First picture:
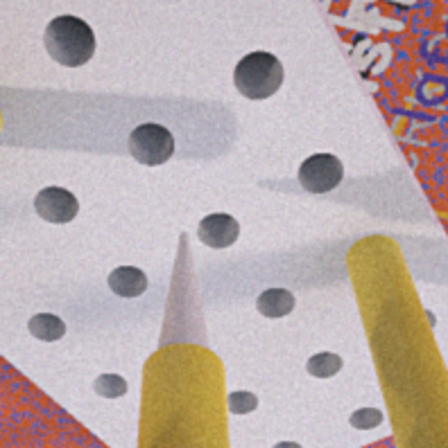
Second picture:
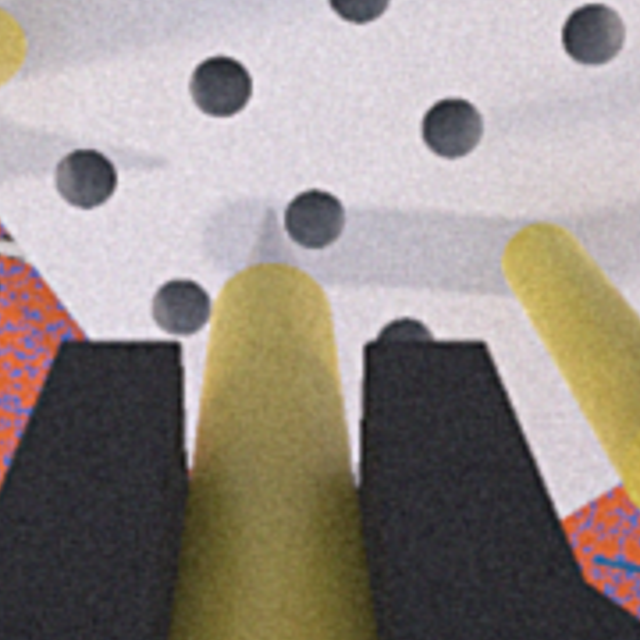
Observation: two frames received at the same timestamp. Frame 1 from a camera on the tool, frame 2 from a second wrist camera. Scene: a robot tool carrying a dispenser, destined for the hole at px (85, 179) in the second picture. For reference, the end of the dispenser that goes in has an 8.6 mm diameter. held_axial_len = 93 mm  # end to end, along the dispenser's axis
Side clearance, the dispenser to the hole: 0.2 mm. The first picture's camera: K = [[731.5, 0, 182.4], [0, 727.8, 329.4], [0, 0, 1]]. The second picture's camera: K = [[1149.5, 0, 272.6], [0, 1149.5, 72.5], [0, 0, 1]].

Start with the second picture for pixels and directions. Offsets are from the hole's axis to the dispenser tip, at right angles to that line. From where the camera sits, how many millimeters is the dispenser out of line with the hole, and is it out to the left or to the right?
25.2 mm, to the right
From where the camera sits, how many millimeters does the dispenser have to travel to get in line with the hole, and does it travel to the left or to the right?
25.2 mm, to the left
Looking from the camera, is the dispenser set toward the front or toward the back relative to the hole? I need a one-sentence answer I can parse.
It is set toward the front.
